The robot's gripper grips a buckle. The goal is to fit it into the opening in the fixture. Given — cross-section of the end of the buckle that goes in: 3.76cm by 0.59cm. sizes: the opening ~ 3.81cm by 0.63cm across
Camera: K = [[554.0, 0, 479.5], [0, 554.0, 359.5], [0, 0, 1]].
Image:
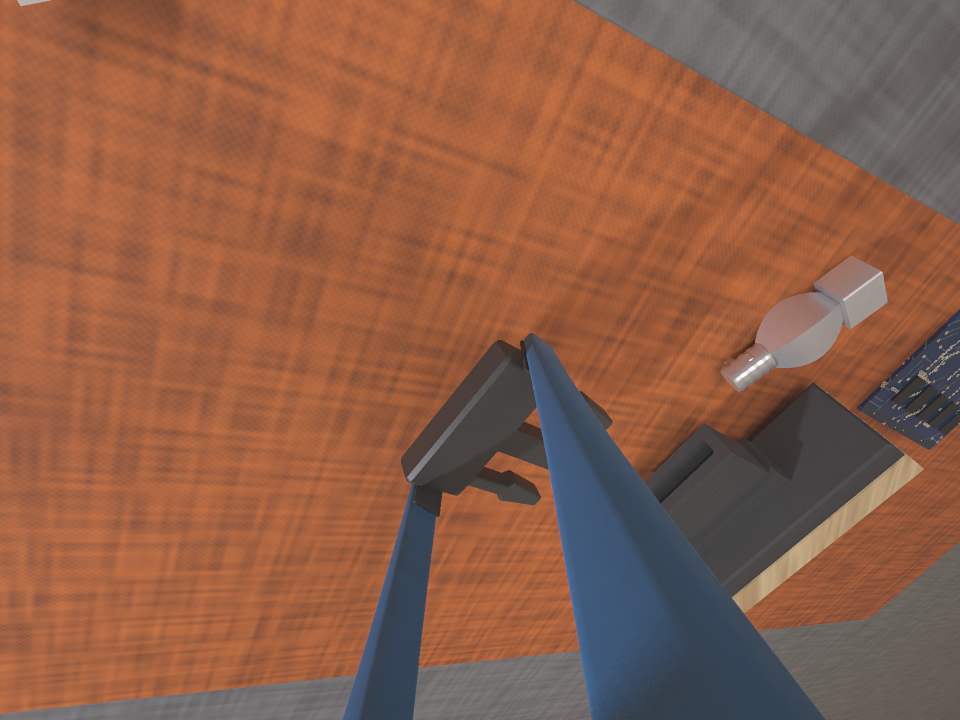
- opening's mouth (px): [667, 484]
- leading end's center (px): [567, 458]
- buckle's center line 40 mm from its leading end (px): [456, 414]
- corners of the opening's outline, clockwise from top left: [625, 514], [702, 438], [714, 452], [634, 528]
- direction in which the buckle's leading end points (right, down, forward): [0.74, 0.36, 0.56]
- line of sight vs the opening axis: 34 degrees

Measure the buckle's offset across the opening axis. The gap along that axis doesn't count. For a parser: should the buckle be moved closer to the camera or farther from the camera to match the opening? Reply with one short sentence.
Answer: It should be moved farther from the camera.

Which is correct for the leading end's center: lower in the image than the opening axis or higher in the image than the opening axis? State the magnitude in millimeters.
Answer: lower, 4.2 mm
